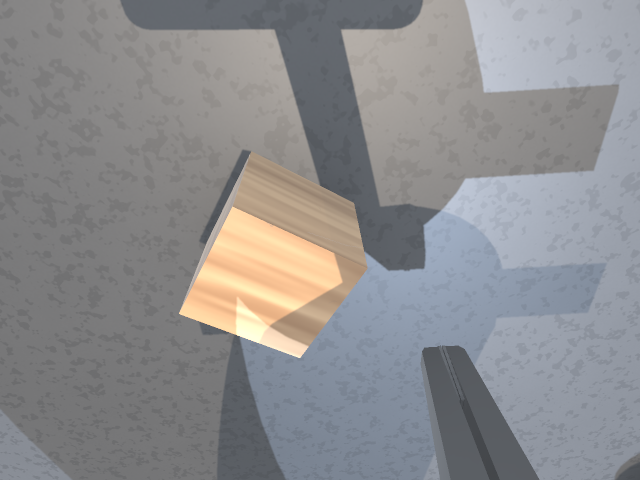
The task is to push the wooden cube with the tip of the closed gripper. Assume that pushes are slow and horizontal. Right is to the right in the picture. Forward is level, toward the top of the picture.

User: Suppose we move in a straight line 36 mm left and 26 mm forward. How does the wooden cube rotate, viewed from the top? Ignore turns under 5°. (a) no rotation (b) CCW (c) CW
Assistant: b

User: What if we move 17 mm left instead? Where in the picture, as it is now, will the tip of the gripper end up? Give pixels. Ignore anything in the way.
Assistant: (382, 352)

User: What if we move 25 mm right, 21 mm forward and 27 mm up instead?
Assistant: (615, 378)
